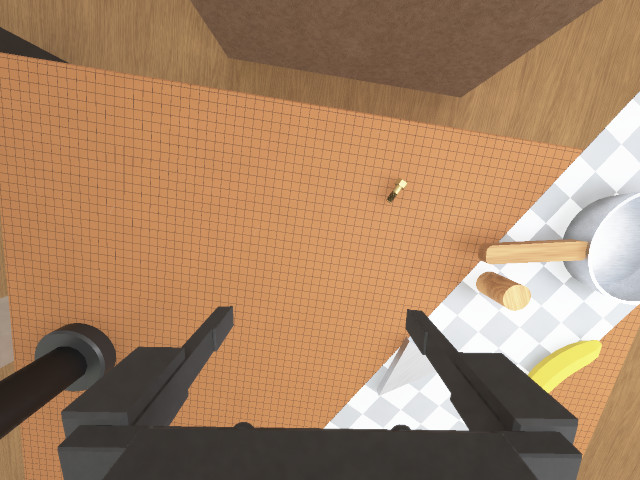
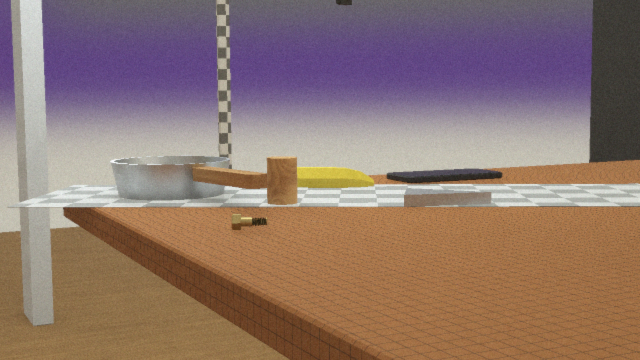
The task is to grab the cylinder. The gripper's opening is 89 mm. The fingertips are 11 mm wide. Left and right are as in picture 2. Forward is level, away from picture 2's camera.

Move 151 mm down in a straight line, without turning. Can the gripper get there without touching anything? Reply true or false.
true
